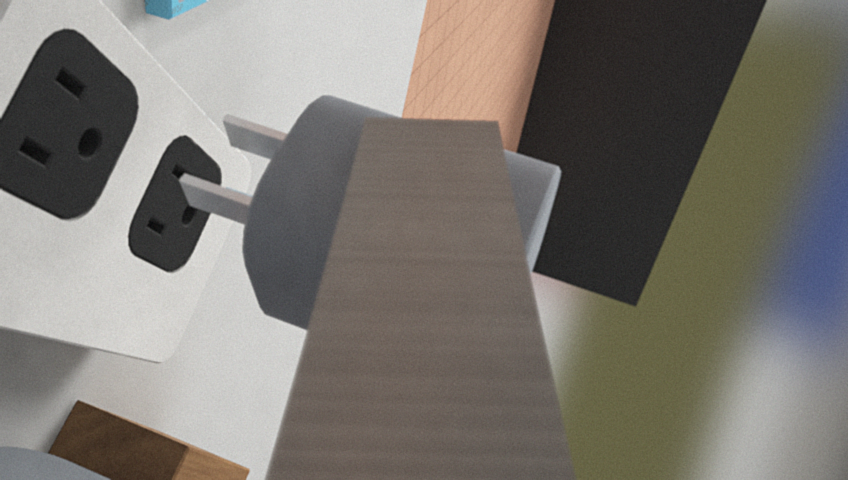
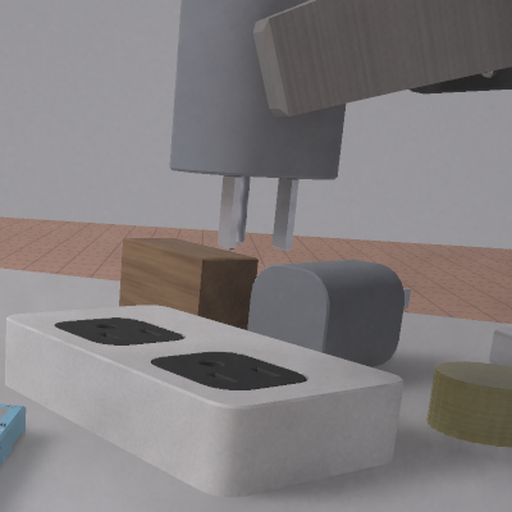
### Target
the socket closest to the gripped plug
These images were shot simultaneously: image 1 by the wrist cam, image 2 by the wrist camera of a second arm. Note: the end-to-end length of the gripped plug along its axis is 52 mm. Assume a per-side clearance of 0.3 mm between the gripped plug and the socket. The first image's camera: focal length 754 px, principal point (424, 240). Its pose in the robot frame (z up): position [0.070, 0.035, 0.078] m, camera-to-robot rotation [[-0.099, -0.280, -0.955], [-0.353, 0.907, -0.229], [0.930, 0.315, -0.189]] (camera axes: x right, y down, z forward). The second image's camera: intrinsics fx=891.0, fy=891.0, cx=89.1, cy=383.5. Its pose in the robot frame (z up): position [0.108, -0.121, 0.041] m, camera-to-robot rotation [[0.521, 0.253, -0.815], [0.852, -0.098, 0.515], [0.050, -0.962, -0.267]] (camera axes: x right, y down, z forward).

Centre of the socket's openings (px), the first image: (72, 130)
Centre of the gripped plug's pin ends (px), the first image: (213, 178)
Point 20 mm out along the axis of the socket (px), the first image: (173, 165)
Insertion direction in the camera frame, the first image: [-0.93, -0.31, 0.19]
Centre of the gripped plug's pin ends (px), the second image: (244, 245)
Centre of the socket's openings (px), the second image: (228, 369)
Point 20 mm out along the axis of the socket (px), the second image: (236, 281)
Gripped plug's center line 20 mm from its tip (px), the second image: (253, 150)
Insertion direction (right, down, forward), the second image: [-0.05, 0.96, 0.27]
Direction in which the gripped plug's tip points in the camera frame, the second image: [-0.05, 0.96, 0.26]
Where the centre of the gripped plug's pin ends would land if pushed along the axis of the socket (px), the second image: (232, 370)
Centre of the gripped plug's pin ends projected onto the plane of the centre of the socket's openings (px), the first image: (67, 128)
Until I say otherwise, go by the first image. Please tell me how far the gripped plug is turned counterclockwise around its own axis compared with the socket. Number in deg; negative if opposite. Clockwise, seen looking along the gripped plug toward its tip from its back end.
-19
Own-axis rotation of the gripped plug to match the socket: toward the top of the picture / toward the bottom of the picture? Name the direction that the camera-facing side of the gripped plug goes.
Down
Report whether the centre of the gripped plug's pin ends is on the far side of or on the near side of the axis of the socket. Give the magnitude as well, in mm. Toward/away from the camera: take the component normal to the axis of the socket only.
1 mm to the near side
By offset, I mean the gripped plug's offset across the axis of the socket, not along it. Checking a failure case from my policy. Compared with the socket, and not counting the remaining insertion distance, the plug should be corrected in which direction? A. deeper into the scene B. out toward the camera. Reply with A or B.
A
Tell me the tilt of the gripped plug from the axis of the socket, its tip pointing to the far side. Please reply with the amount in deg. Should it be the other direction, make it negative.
0
